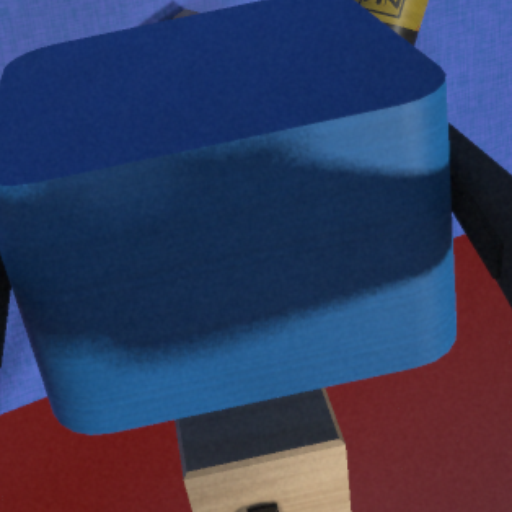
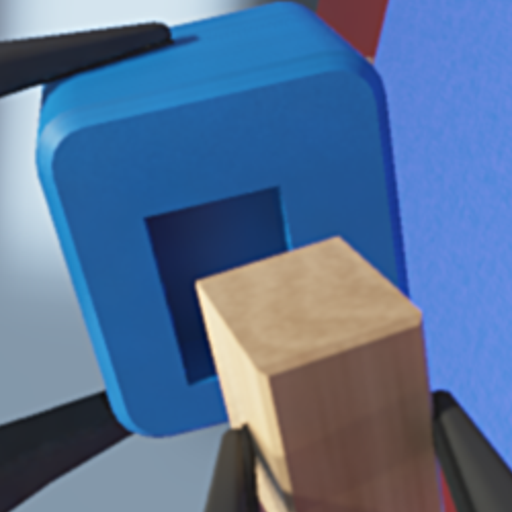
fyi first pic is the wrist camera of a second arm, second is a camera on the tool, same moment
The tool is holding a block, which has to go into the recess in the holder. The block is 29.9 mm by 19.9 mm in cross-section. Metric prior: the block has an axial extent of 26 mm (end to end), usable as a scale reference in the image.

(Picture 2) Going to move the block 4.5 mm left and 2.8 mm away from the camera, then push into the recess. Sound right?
Not yet. Swing the block's tail end 9 deg left, pivoting on its leading end. Then make that move, and push it straight in.
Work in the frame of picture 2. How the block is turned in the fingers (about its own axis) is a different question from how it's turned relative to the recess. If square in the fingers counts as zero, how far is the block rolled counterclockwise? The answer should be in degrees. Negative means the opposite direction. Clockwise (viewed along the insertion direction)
0
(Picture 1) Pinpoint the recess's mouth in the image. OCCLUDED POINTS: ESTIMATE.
(214, 310)
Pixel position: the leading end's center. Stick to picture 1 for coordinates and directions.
(252, 413)
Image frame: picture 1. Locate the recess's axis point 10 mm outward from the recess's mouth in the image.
(223, 355)
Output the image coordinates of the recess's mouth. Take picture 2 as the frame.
(232, 290)
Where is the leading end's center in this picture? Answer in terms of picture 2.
(285, 352)
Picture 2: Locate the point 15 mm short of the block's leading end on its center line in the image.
(325, 405)
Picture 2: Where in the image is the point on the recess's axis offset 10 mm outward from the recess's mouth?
(241, 318)
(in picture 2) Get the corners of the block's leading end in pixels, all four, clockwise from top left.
(202, 283), (331, 242), (358, 413), (243, 454)
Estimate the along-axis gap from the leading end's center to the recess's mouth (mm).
28.6
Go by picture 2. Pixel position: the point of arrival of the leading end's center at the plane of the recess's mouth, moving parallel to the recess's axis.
(252, 267)
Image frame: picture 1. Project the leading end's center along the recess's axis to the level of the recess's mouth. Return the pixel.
(229, 291)
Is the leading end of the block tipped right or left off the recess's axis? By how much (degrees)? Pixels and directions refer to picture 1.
0 deg
